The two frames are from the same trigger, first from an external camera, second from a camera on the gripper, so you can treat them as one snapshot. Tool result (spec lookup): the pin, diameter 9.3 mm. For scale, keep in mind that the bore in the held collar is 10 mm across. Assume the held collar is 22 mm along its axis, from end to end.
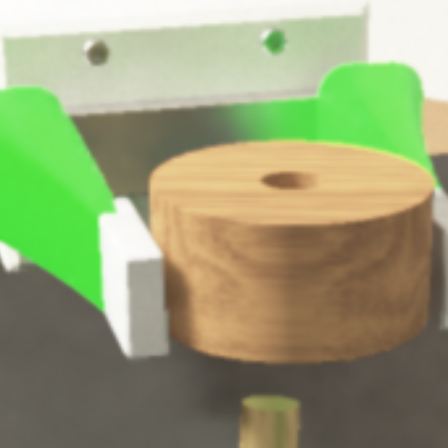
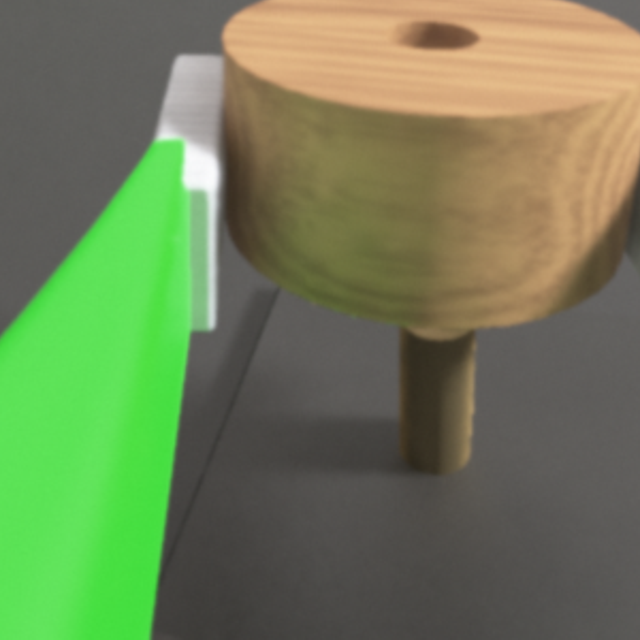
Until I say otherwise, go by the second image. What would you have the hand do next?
Tilt the held collar's rear end 3° left and 8° toward the camera, pivoting on its bottom. Shift the held collar 2 mm right and 1 mm away from the camera. Then push it straight on.

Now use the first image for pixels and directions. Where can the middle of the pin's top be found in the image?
[271, 403]

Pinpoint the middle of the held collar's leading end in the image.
[290, 314]

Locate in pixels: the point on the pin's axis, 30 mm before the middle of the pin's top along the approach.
[280, 216]

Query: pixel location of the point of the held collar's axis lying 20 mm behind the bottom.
[292, 190]

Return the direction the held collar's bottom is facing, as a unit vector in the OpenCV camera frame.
[0.00, 0.86, 0.51]

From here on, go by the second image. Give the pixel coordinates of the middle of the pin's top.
[437, 312]

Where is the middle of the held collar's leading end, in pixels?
[418, 216]

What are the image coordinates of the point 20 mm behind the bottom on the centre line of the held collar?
[430, 49]

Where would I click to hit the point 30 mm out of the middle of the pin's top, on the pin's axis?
[442, 95]

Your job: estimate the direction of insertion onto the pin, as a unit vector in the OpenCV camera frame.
[0.07, 0.87, 0.49]

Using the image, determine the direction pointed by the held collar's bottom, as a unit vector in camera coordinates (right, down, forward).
[0.00, 0.93, 0.38]

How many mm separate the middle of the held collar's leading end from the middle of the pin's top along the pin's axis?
14 mm

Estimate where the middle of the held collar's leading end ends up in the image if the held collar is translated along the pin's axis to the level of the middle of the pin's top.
[417, 314]

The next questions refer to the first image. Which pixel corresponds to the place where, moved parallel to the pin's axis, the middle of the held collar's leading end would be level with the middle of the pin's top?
[285, 402]

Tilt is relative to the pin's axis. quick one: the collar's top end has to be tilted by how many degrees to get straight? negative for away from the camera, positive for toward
-8°

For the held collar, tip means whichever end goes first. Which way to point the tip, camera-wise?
Toward the camera.
